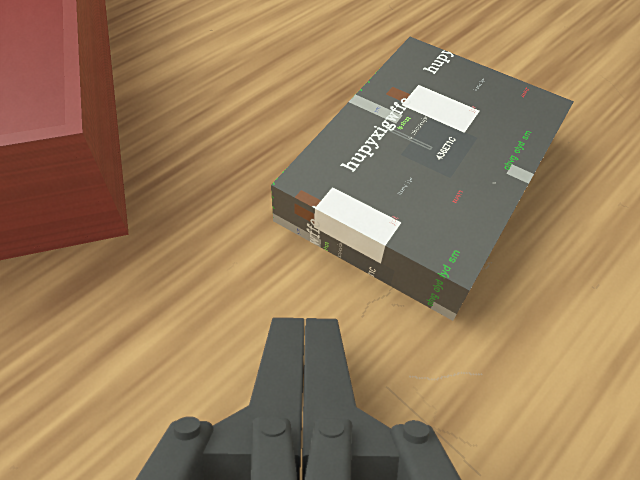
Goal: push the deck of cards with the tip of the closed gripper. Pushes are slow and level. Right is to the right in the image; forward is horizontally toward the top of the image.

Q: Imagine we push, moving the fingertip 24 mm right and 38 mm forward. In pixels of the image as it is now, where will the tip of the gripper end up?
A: [383, 225]

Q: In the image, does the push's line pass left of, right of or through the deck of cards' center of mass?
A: Through it

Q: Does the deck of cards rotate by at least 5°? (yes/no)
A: no
